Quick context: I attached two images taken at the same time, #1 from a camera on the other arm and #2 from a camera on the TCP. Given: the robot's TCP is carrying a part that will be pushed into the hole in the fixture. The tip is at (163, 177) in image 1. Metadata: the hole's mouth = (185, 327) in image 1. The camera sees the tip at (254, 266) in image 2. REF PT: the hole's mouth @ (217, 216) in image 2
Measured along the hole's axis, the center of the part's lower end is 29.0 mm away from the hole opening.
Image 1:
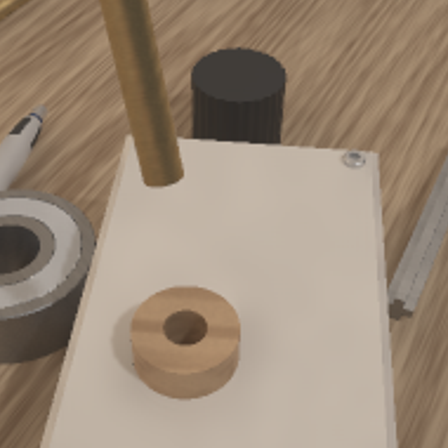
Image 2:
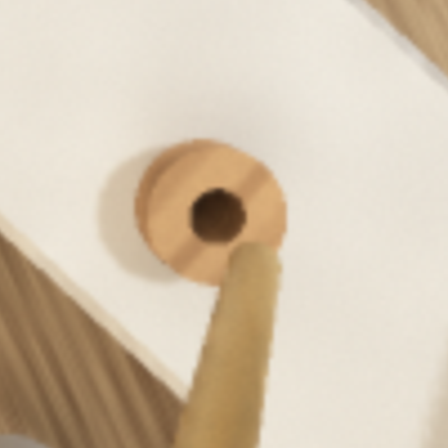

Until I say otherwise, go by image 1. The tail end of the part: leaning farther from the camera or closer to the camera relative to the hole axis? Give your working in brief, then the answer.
If it were straight, the part would be seen about 49° from end-on
It's seen about 65° from end-on
Its tail end leans 65 - 49 = 16° farther from the camera, so its tip points closer to the camera
So: Farther

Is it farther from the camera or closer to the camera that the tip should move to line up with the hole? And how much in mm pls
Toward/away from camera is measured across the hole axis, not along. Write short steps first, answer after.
Image 1: tip at (163, 177), hole at (185, 327)
Image 2: tip at (254, 266), hole at (217, 216)
Let g be the gap along the axis, d the offset away from image 1's camera, and s the offset to the right in image 1
s ≈ -2.3 mm
In image 1 it looks 20.3 mm out along the axis: 0.61 g + 0.79 d + 0.01 s = 20.3
In image 2 it looks 6.0 mm out along the axis: 0.31 g - 0.95 d = 6.0
Solving: g = 29.2 mm, d = 3.2 mm
So: Closer, 3.2 mm

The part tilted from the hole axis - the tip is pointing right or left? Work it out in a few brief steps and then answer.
Tip at (163, 177)
20 mm back along its center line: (130, 31)
If it were straight, that would be at (157, 47)
The difference has a component of 27.7 px left
At about 8.41 px/mm, that's 27.7 / 8.41 = 3.3 mm
Its tail end leans asin(3.3 / 20) = 9° that way, so its tip points right
So: Right
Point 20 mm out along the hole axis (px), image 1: (183, 240)
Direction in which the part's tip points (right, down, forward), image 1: [0.17, 0.84, 0.52]
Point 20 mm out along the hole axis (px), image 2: (265, 248)
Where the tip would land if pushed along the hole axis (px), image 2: (186, 218)
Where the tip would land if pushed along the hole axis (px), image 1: (170, 312)

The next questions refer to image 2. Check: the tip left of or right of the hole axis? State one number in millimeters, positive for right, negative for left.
-3.9

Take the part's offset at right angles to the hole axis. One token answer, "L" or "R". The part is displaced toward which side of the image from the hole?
L
